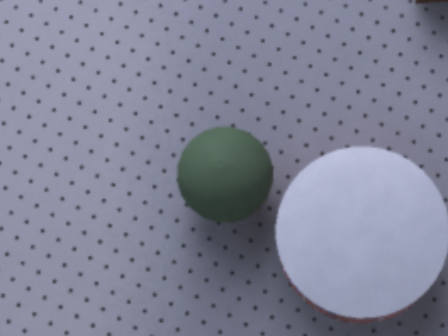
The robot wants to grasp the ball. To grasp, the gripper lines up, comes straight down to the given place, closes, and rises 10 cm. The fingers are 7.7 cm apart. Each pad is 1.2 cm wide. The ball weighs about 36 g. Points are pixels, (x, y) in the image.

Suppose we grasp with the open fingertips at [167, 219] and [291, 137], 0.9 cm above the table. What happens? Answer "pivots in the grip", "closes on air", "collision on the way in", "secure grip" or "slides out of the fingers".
secure grip
